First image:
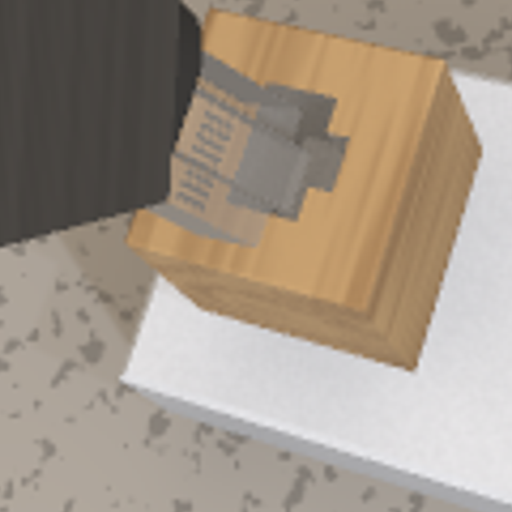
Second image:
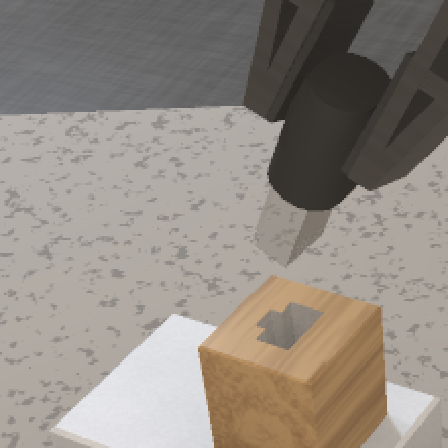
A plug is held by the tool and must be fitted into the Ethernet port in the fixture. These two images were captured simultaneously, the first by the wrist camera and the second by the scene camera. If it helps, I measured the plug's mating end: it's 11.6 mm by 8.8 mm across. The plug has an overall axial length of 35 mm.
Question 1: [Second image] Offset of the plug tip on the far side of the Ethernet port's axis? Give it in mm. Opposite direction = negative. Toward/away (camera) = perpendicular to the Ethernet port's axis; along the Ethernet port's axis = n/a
+6.5
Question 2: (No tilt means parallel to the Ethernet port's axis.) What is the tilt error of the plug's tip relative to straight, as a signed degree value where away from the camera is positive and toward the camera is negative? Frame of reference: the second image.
+12°
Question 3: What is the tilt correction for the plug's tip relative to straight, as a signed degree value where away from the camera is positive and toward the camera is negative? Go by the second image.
-12°
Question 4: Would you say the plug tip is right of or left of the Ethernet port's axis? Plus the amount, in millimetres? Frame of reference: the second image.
1.2 mm right
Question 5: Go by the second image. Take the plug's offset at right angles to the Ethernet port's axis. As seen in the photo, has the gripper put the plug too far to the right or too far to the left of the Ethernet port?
It has put it too far to the right.
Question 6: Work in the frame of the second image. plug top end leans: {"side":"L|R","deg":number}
{"side":"R","deg":20}
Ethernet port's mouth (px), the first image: x=281, y=150
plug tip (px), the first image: x=251, y=174
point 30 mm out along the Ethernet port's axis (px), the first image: x=184, y=19
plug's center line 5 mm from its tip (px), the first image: x=213, y=153
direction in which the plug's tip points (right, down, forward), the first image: [0.63, 0.38, 0.67]
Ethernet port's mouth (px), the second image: x=290, y=325
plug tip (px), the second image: x=287, y=241
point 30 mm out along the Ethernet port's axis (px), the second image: x=273, y=176
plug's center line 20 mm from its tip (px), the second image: x=321, y=155
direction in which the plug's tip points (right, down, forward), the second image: [-0.29, 0.59, 0.75]
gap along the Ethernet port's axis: 13.0 mm
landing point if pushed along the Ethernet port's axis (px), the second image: x=294, y=302
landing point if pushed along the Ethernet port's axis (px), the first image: x=289, y=221
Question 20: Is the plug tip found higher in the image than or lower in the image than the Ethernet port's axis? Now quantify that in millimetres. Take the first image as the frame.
6.6 mm lower
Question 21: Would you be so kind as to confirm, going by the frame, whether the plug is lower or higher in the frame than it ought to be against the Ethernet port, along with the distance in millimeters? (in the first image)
Lower, 6.6 mm
